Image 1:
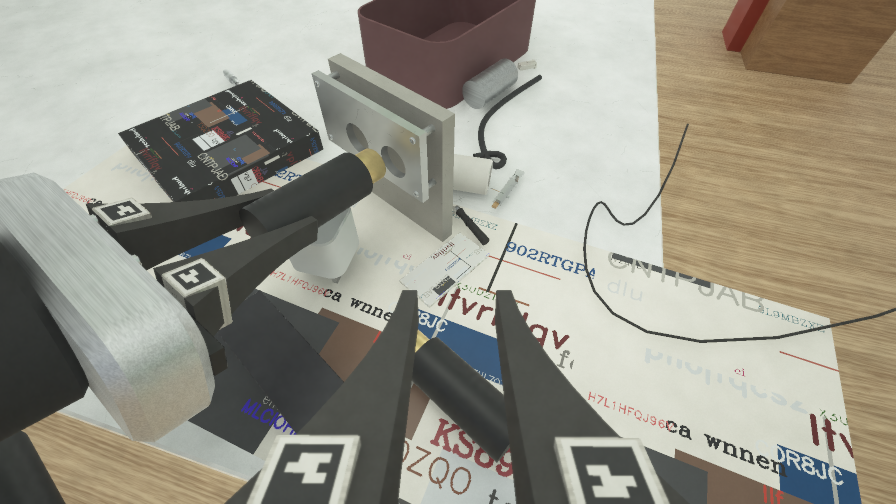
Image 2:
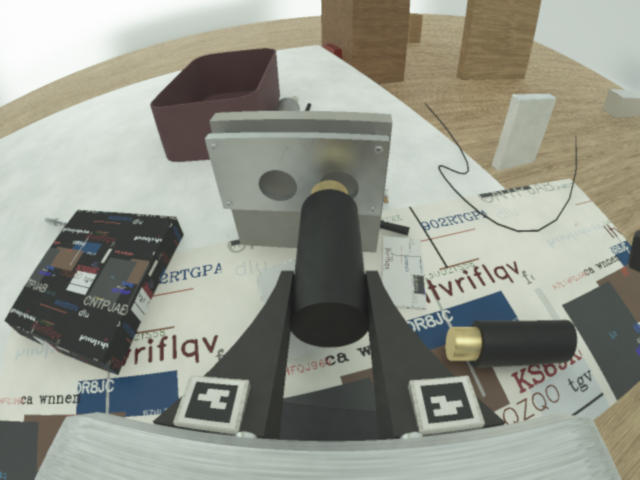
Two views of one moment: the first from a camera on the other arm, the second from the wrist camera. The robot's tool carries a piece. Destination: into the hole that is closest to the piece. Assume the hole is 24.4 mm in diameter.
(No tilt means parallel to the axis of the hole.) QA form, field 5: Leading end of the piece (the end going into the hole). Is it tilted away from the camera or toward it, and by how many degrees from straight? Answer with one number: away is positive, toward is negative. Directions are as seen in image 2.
7°

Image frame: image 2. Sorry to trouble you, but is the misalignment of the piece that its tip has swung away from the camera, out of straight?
Yes

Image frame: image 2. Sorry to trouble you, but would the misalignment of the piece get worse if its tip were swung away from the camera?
Yes

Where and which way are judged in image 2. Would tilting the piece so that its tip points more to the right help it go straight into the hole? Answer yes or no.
yes

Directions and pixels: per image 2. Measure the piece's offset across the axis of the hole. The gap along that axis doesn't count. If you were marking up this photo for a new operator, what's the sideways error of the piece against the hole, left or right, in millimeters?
Left, 5.0 mm

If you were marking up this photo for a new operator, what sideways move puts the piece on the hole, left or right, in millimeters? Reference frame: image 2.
Right, 5.0 mm

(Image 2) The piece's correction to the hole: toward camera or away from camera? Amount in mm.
Away from camera, 3.4 mm.
